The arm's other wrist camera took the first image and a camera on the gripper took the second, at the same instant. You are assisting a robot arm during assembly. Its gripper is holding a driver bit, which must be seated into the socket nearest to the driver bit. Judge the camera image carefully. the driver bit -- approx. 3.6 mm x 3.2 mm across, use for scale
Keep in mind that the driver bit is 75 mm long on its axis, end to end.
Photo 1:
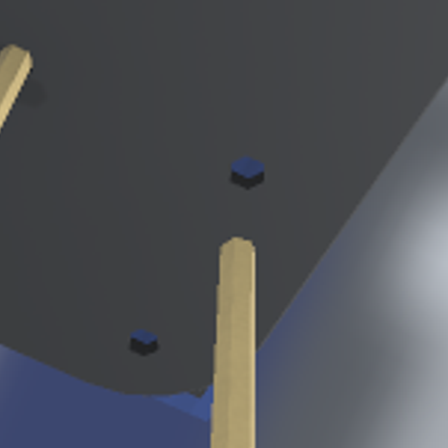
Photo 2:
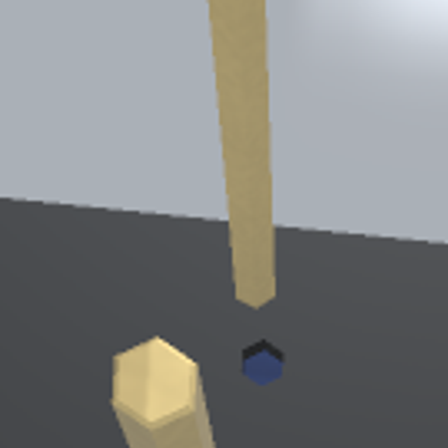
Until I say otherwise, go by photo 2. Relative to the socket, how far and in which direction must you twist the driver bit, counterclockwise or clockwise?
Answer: Twist it 9° clockwise.

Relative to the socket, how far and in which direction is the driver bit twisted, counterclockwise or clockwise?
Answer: It's twisted 9° counterclockwise.

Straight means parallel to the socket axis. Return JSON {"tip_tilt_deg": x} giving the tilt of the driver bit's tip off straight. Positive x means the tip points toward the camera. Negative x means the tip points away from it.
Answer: {"tip_tilt_deg": 3}

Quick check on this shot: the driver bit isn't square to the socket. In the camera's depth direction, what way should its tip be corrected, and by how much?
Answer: Away from the camera, 3°
